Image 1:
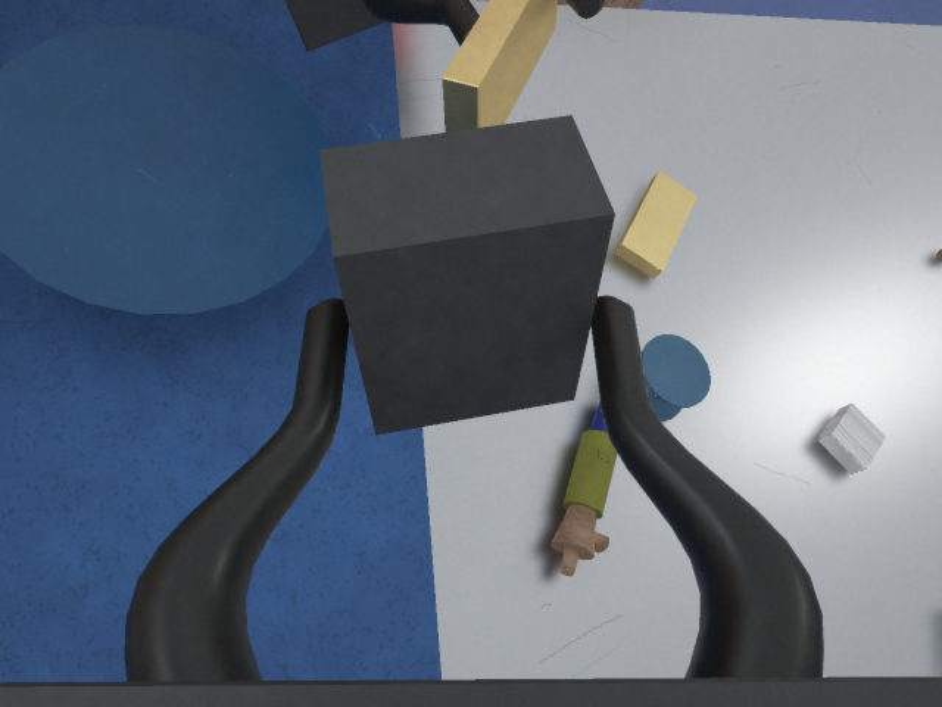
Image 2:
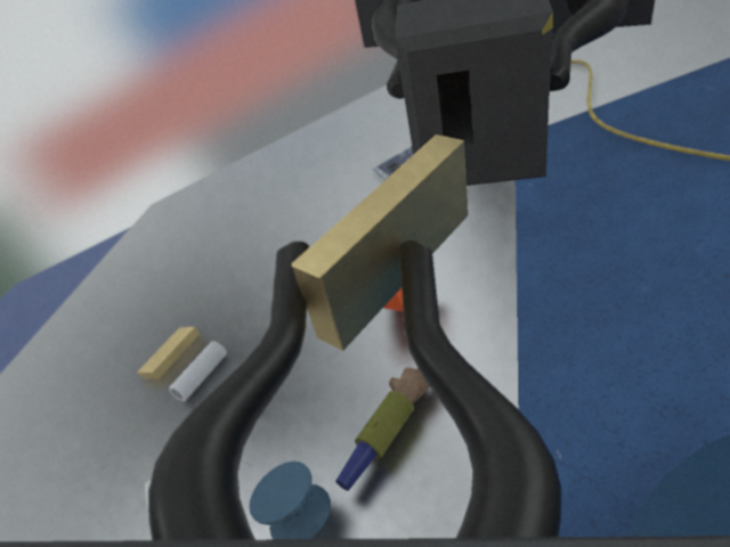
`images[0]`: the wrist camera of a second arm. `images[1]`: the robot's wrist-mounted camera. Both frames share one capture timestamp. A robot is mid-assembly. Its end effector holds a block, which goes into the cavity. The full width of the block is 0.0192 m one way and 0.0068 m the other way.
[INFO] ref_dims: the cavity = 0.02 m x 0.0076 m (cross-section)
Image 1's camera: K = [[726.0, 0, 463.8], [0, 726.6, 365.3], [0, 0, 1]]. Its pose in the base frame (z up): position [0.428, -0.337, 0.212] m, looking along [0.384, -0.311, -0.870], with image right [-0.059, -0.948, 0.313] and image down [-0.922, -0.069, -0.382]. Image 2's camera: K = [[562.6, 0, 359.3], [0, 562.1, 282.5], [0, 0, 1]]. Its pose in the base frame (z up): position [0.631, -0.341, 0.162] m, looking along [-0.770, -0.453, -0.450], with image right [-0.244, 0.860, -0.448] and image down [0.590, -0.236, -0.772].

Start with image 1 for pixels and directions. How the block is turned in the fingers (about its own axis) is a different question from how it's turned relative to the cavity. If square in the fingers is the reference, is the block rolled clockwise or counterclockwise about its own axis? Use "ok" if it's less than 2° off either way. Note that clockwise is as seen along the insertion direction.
counterclockwise
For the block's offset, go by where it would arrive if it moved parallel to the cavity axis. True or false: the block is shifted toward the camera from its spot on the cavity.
False
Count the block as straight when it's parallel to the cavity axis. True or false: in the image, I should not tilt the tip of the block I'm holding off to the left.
True
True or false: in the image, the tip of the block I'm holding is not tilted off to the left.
False
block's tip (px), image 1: (461, 127)
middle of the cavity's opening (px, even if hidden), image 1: (480, 216)
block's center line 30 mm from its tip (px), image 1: (518, 28)
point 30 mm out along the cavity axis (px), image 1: (446, 100)
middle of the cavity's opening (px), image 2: (455, 110)
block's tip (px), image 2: (453, 176)
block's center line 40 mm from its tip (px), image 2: (338, 289)
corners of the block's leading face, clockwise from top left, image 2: (436, 134), (464, 140), (468, 215), (443, 207)
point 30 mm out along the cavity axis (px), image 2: (461, 185)
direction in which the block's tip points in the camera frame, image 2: [0.61, -0.62, 0.50]
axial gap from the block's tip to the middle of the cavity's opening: 24.1 mm
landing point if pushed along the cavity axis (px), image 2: (449, 117)
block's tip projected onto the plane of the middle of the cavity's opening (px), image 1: (490, 222)
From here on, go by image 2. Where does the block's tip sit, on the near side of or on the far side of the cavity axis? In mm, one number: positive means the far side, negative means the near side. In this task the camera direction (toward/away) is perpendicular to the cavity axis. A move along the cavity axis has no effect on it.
+1.7
